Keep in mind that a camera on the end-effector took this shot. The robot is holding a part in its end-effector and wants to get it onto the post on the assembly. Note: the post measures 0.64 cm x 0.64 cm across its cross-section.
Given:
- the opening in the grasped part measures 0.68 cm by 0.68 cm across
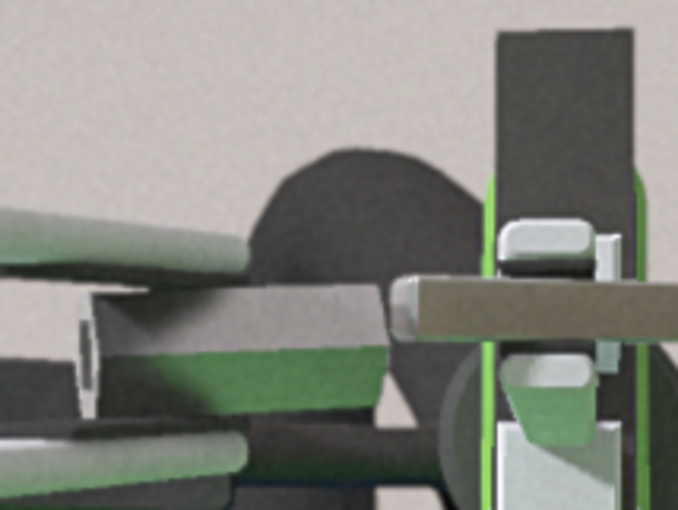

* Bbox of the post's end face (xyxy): [389, 280, 407, 335]
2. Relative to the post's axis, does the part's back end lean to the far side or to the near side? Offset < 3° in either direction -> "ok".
ok
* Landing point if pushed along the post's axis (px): [393, 345]
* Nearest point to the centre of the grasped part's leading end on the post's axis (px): [373, 308]
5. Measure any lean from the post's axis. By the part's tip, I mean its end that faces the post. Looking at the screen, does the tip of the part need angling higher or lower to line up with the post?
Lower
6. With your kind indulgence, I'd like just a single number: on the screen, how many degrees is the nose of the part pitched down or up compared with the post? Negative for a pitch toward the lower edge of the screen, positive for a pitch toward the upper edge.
+2°
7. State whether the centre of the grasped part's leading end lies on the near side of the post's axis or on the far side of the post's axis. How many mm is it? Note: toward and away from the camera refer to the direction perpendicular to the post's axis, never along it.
1.4 mm to the far side
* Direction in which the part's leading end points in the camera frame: [0.93, -0.04, 0.37]
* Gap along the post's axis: 2.6 mm
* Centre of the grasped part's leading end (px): [368, 345]
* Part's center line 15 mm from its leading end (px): [223, 350]
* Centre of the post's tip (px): [398, 308]
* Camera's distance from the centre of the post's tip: 16.4 cm
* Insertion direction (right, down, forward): [0.93, 0.00, 0.37]
